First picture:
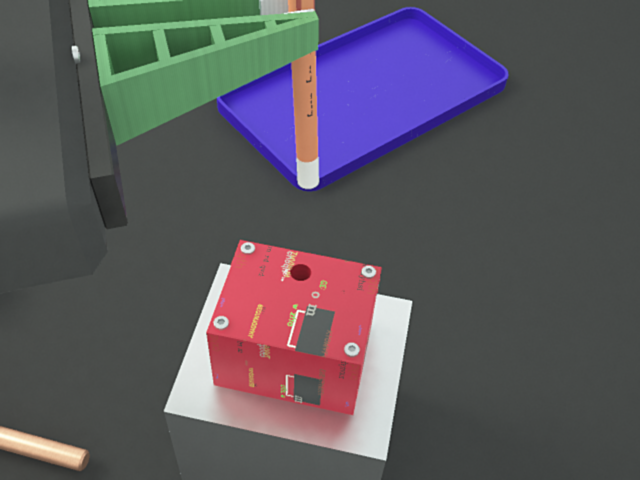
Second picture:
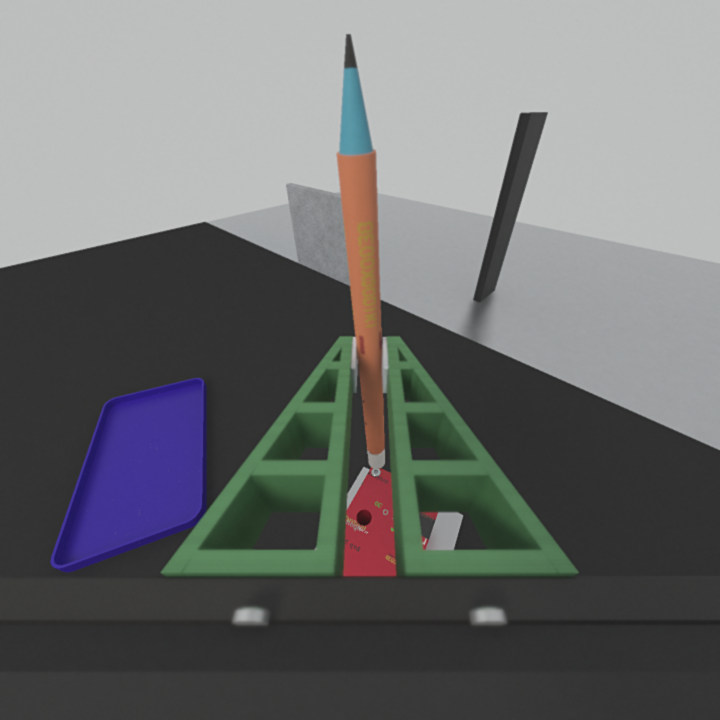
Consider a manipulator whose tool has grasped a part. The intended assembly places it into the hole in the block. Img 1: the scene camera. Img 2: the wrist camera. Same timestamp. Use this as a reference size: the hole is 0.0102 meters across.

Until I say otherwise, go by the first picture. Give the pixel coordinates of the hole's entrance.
[300, 272]
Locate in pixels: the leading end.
[308, 183]
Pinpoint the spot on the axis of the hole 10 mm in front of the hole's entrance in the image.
[301, 259]
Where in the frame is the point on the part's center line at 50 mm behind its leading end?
[304, 78]
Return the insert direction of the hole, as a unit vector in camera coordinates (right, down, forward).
[-0.04, 0.64, 0.77]
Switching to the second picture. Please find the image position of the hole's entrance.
[364, 517]
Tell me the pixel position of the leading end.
[376, 462]
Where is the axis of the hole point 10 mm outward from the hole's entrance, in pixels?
[363, 510]
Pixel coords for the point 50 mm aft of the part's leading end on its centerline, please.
[372, 399]
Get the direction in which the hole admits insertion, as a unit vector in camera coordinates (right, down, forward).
[0.00, 0.76, 0.65]
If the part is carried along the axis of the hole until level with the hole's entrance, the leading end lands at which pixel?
[375, 517]
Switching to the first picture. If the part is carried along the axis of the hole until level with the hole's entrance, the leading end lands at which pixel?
[304, 284]
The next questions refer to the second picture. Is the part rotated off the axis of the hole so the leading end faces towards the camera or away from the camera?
Away
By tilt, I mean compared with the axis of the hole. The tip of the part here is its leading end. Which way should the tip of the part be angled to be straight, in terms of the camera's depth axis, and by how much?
Toward the camera, 2.6°
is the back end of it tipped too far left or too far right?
left
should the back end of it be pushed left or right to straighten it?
right
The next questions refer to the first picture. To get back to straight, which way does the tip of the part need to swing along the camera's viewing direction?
Away from the camera
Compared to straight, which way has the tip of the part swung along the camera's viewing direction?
Toward the camera
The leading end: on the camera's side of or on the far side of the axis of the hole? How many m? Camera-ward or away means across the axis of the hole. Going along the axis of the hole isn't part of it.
Camera's side, 0.0071 m
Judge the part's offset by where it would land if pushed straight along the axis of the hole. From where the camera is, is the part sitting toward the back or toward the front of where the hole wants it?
front
